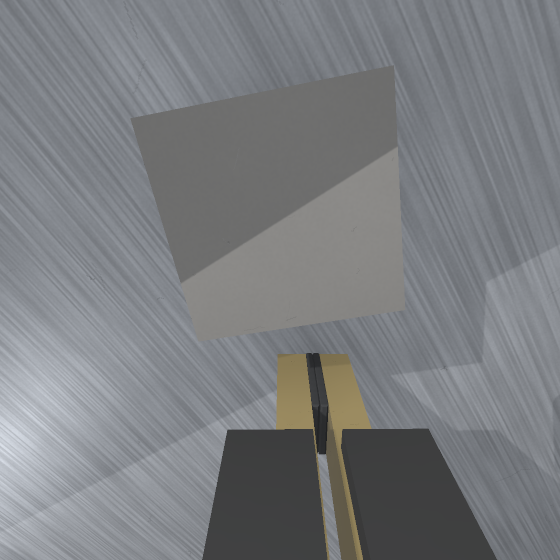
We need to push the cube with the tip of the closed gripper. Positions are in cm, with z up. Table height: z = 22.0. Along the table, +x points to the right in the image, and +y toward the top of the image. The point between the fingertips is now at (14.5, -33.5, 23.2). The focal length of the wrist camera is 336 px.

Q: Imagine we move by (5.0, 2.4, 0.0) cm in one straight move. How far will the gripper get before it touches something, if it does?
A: All the way
